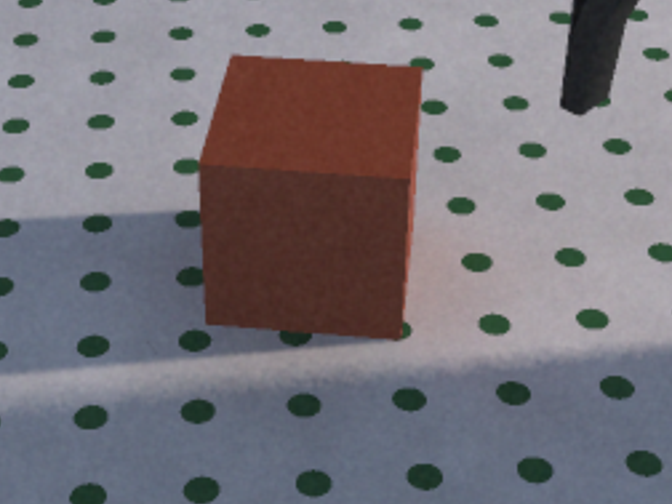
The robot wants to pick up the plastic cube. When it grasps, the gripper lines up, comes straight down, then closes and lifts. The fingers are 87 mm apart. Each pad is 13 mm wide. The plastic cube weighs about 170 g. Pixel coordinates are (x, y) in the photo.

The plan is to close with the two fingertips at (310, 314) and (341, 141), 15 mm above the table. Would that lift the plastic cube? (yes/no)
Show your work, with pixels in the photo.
Way in: clear.
The fingers overlap it by 42 mm from their tips.
Width at the pads: 57 mm
Once gripped, the pads press on it head-on.
Weight: about 170 g
Center of mass: (314, 195), 4 mm horizontally from the middle of where it's gripped
The pads can hold that.
Answer: yes
